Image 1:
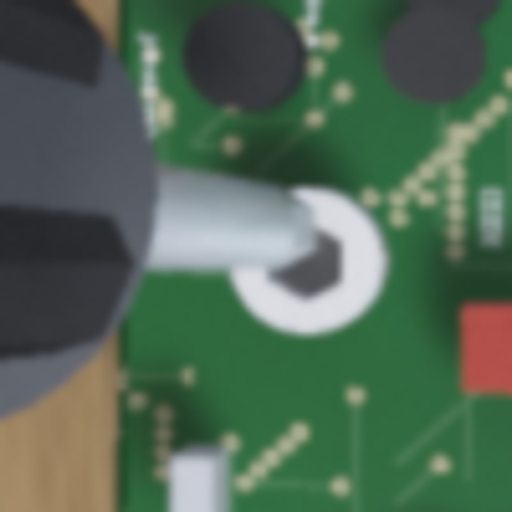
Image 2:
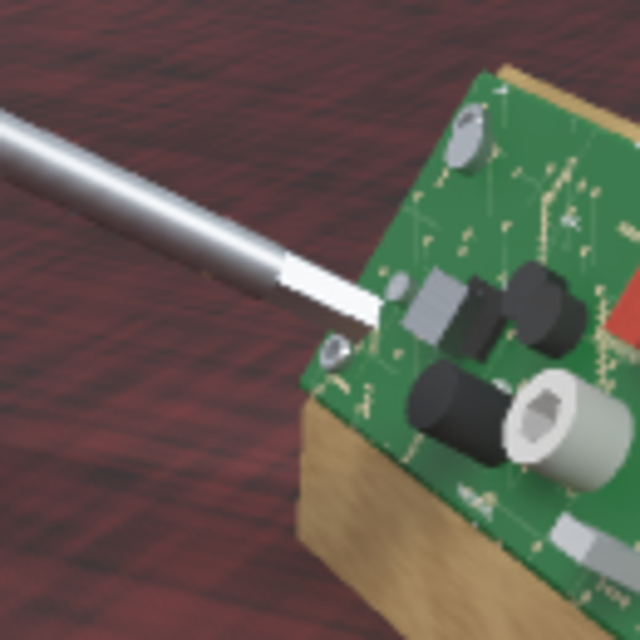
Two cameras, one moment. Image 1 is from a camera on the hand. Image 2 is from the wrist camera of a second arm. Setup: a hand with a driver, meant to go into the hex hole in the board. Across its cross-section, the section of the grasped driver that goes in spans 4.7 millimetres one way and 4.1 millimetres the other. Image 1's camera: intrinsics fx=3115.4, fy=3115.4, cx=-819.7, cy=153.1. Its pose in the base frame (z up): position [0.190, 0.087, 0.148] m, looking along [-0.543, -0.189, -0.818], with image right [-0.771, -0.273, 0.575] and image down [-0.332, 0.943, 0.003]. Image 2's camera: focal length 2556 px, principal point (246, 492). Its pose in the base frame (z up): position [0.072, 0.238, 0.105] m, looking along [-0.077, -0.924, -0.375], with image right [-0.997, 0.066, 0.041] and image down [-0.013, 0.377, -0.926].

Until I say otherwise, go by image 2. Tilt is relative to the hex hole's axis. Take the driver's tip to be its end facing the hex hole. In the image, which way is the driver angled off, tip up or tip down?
Tip up
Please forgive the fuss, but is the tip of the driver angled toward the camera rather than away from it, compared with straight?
Yes
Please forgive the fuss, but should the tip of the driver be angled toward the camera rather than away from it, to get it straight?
No
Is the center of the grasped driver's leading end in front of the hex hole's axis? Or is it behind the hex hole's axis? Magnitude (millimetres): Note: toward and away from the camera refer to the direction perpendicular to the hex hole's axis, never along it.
behind, 2.4 mm
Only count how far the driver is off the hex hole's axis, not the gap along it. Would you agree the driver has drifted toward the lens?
No
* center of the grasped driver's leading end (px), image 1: (277, 228)
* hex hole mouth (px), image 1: (305, 261)
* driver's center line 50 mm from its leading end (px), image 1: (104, 211)
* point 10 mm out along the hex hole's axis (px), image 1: (290, 266)
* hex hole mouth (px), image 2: (540, 416)
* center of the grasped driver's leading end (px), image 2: (366, 319)
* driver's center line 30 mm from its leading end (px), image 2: (54, 170)
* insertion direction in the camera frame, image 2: [0.77, 0.37, 0.52]
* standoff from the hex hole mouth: 18.1 mm
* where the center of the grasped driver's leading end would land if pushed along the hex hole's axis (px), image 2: (526, 406)
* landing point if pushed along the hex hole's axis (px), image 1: (305, 221)
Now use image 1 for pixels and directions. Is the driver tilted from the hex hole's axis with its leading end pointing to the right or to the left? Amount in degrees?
right, 3 degrees
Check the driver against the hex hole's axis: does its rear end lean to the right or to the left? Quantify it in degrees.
left, 3 degrees
